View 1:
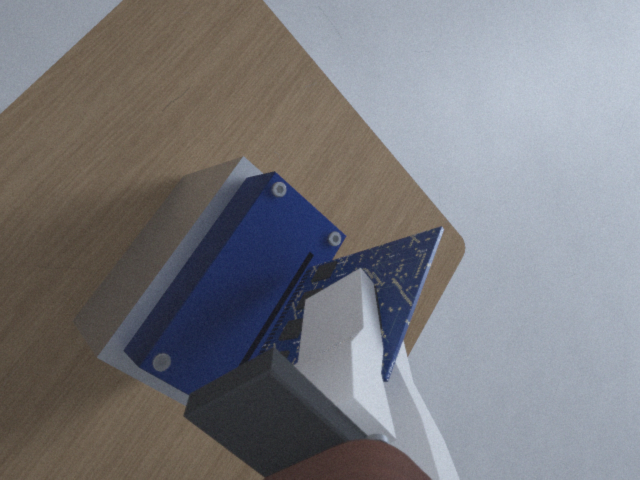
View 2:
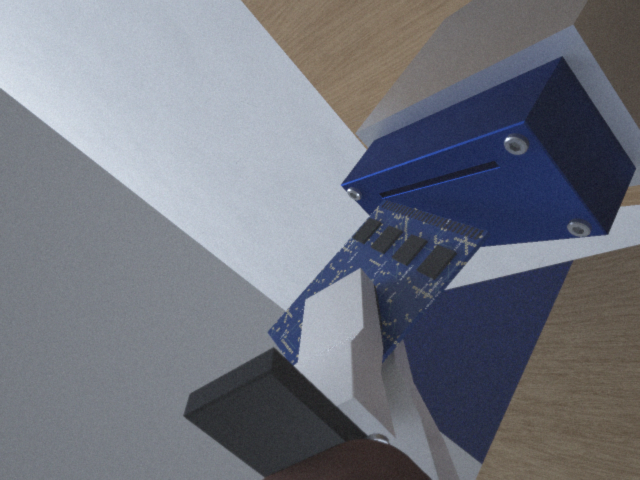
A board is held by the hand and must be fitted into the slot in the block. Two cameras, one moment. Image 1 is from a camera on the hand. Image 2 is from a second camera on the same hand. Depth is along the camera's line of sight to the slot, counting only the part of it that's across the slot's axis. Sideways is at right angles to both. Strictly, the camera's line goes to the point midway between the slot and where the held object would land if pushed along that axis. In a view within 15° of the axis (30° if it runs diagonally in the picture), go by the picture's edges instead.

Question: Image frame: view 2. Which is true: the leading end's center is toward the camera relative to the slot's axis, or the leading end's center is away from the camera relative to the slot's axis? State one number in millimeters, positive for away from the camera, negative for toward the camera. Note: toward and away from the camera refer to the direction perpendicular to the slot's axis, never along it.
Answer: -3.0
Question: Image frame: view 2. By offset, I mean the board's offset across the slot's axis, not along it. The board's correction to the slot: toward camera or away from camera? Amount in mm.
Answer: Away from camera, 3.0 mm.
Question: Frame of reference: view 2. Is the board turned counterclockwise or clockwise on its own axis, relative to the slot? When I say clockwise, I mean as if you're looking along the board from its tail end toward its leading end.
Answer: clockwise
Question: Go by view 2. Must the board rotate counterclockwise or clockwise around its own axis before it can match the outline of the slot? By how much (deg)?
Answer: 8° counterclockwise
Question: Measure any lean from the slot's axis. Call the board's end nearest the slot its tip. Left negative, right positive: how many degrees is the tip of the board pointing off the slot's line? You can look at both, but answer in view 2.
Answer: 8°
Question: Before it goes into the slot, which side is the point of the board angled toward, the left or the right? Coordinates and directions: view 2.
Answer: It's angled toward the right.
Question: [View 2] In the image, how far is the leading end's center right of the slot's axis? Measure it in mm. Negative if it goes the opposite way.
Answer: 5.6
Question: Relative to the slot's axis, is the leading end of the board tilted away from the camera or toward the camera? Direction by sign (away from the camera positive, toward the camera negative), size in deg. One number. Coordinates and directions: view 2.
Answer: -16
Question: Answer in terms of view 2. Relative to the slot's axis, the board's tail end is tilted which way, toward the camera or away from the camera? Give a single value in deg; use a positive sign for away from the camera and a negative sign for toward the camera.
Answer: 16
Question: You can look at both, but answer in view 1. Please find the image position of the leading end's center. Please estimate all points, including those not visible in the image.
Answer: (278, 322)
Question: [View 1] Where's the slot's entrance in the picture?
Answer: (276, 310)
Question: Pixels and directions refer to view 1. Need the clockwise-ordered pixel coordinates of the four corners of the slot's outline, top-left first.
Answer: (309, 251), (313, 255), (240, 374), (235, 371)
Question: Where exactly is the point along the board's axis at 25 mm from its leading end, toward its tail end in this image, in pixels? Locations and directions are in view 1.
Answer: (320, 313)
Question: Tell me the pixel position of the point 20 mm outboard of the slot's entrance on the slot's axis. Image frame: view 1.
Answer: (300, 317)
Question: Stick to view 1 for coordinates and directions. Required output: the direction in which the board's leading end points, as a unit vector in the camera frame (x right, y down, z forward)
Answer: [-0.66, 0.24, 0.71]
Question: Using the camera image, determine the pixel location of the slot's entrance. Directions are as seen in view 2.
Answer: (430, 182)
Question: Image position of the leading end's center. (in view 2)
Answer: (429, 213)
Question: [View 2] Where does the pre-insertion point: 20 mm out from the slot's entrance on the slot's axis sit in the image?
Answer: (402, 224)
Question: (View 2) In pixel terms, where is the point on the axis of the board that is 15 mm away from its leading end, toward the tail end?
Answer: (400, 247)
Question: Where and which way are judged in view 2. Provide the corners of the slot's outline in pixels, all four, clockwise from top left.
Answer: (378, 194), (494, 161), (499, 167), (382, 198)
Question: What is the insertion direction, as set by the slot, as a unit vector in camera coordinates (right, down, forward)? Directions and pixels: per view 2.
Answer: [0.54, -0.74, 0.39]
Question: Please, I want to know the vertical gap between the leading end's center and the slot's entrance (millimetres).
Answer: 12.9
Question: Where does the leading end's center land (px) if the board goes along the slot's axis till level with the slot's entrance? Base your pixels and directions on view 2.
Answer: (446, 186)
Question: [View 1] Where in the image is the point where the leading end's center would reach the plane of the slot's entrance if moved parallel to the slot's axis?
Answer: (263, 317)
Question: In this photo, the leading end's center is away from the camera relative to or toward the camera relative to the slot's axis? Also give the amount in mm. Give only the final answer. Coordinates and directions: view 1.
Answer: 4.8 mm toward
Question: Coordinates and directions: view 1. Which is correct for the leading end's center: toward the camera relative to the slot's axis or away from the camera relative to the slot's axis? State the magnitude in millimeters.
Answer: 4.8 mm toward
